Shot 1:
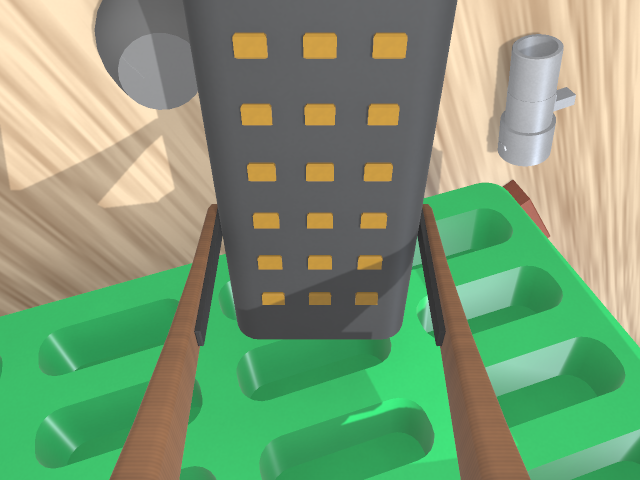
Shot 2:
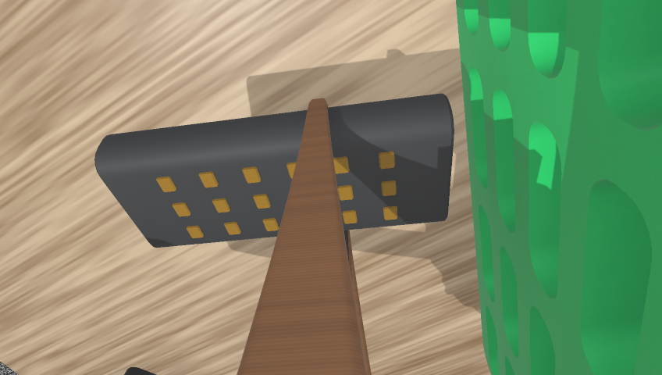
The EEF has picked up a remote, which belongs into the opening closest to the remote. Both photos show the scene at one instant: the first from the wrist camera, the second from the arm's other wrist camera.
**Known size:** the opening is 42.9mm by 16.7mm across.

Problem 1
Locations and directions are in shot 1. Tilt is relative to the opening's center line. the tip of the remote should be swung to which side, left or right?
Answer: right
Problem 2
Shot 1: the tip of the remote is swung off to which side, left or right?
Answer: left
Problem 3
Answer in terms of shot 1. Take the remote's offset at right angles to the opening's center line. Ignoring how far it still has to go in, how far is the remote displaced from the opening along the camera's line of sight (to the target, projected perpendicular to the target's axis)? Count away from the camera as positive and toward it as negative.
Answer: +1.7 mm
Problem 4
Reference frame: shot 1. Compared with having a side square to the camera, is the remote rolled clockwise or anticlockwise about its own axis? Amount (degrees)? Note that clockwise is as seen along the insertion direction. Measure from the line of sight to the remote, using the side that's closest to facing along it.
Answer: 0.0 degrees
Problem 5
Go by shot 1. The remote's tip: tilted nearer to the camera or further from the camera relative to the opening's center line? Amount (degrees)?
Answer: nearer, 0.7 degrees
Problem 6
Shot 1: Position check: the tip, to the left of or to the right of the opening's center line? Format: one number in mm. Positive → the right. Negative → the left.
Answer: 3.0
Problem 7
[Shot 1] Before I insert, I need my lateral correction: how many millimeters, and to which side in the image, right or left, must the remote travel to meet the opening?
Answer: 3.0 mm, left
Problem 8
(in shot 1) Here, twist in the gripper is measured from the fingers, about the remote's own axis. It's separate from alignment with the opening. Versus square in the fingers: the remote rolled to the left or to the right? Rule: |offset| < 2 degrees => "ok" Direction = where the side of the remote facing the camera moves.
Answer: ok
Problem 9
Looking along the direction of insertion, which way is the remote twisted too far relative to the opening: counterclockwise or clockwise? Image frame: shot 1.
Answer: clockwise
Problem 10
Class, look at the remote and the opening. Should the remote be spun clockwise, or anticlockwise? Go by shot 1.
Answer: anticlockwise
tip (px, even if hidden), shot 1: (319, 316)
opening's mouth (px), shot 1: (314, 356)
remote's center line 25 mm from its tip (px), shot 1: (319, 248)
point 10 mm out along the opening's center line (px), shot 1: (311, 336)
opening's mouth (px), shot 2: (504, 163)
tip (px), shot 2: (445, 161)
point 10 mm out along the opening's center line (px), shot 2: (467, 170)
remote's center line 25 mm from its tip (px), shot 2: (358, 171)
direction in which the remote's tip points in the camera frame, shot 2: [0.99, -0.10, -0.10]
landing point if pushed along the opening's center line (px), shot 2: (502, 151)
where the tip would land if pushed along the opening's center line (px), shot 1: (324, 349)
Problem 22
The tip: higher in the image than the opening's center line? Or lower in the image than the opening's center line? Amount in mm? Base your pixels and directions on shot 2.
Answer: higher, 3.4 mm
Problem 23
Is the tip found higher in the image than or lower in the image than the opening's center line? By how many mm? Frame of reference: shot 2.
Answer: higher, 3.4 mm
